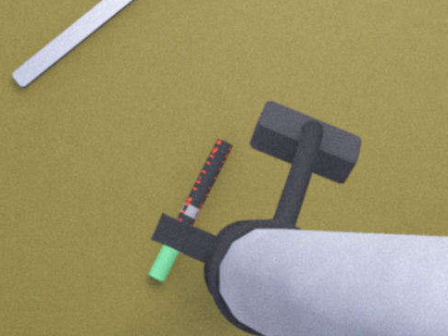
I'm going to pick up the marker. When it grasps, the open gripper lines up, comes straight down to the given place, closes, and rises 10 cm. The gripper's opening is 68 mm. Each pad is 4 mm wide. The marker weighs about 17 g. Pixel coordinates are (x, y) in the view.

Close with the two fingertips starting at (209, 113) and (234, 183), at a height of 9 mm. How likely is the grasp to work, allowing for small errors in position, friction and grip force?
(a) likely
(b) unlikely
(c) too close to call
c
